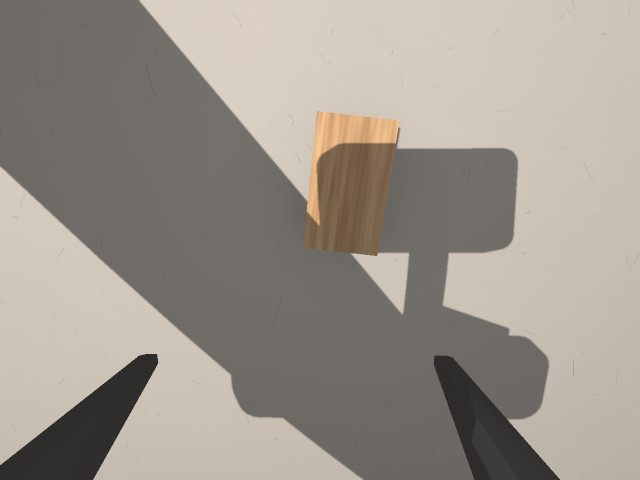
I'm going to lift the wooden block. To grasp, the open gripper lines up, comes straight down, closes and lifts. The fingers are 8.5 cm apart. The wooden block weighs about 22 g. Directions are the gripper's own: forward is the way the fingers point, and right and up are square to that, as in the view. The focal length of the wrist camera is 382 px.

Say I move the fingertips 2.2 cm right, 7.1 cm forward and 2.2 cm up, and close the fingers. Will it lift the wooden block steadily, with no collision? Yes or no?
Yes

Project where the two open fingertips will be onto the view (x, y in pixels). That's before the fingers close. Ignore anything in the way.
[262, 230] and [444, 230]

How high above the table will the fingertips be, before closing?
0.8 cm

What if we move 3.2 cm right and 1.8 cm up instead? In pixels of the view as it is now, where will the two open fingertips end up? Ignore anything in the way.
[256, 306] and [548, 306]

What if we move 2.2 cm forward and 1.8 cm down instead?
[188, 366] and [414, 367]

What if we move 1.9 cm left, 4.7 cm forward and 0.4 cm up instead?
[159, 286] and [359, 286]

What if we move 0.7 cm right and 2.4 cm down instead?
[187, 424] and [449, 426]
